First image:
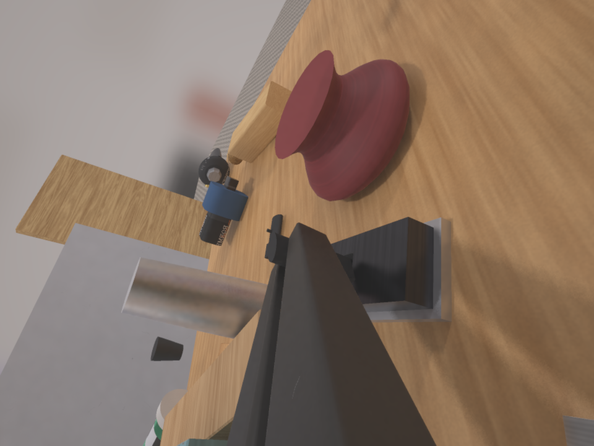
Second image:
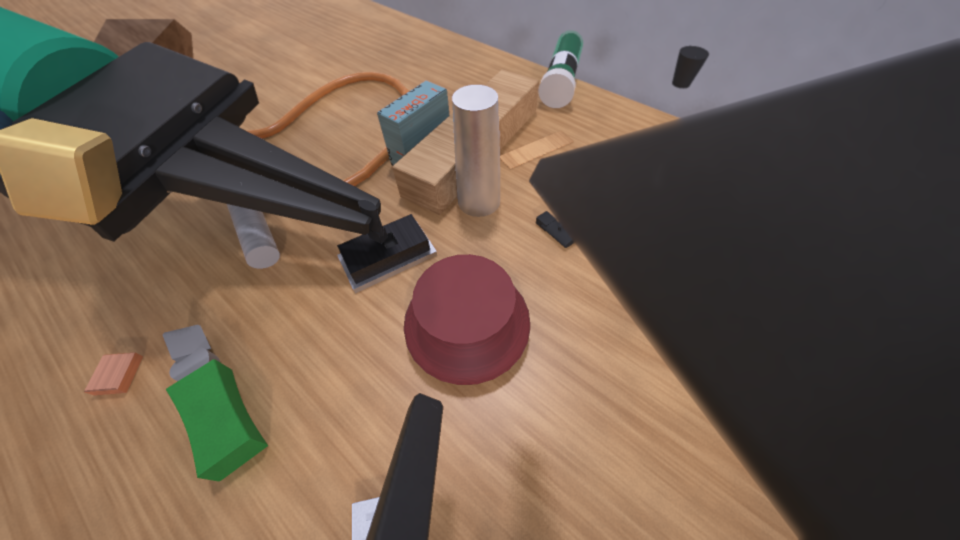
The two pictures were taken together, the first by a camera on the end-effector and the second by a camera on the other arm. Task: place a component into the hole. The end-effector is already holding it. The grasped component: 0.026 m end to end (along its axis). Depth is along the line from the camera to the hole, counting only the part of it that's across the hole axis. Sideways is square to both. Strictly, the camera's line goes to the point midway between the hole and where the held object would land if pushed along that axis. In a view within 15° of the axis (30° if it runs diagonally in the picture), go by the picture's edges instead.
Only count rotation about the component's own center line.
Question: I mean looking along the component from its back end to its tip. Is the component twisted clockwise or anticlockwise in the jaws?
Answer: Clockwise
